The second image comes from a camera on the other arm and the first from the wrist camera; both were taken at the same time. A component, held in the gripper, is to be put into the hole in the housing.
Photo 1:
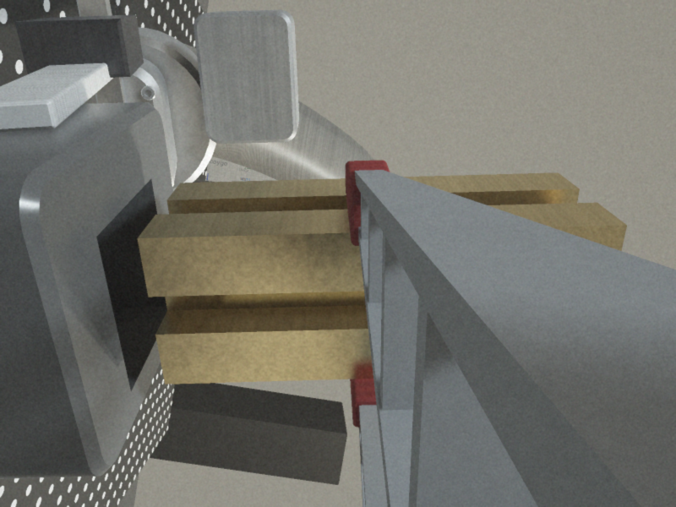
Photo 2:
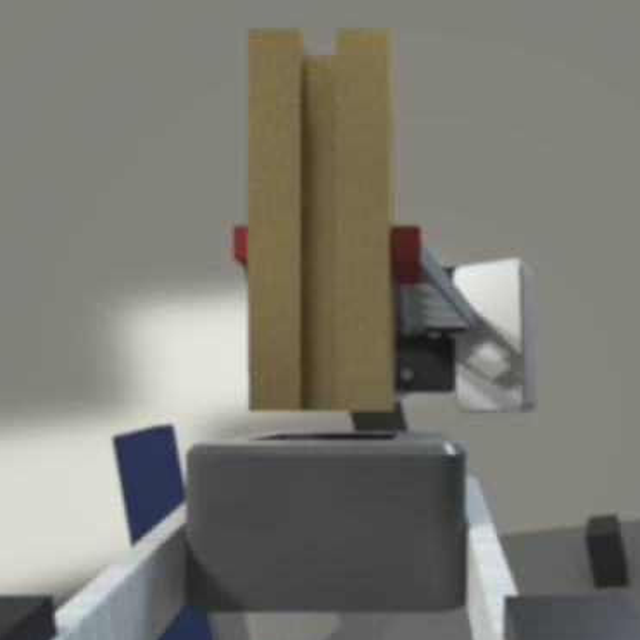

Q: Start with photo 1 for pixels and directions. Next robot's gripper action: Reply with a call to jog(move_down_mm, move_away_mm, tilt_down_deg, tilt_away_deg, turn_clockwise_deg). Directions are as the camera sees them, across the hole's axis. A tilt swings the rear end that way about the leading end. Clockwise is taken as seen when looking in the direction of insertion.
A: jog(0.0, 0.0, 0, 0, 0)
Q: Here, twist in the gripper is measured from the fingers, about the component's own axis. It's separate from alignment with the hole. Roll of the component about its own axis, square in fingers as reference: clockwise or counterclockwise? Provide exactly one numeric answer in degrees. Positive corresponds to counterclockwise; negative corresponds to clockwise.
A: 0.0
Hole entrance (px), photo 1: (141,277)
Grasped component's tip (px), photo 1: (173,277)
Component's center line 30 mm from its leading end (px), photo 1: (321,272)
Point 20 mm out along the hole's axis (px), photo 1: (240,275)
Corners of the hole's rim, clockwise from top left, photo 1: (151,178), (172,305), (131,391), (96,236)
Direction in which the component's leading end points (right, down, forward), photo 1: [-1.00, 0.03, 0.00]
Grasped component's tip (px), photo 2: (329,410)
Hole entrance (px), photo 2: (329,436)
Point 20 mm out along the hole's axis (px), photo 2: (329,353)
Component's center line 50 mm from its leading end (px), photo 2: (329,203)
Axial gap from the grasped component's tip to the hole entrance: 6 mm
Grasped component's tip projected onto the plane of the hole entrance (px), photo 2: (329,436)
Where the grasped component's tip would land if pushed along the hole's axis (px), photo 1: (141,277)
